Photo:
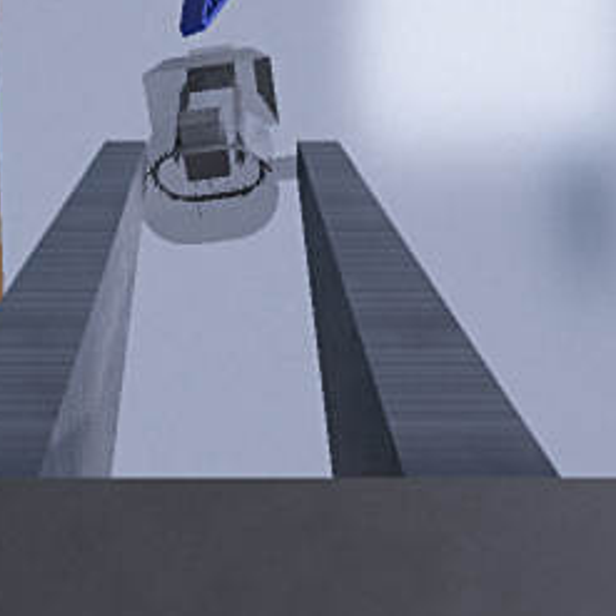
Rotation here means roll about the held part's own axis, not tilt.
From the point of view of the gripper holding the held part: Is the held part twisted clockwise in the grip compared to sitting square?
No
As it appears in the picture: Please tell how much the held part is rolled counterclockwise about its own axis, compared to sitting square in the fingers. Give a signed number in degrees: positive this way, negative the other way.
9
